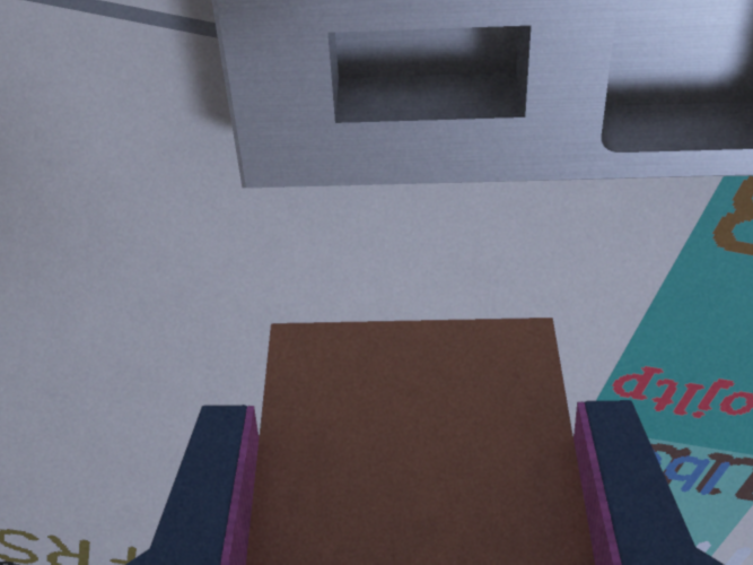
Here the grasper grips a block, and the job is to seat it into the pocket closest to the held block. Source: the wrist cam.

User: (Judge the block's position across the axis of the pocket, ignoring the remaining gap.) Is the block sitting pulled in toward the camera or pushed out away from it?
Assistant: Pushed out away from the camera, 2.5 mm.

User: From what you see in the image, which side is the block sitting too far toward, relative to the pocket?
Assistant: The left

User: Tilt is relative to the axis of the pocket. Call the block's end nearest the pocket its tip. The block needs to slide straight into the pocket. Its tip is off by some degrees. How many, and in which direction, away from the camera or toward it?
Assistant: 6 degrees, toward the camera.

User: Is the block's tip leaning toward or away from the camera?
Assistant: It's leaning toward the camera.

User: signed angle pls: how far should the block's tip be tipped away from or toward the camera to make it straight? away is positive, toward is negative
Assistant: +6°
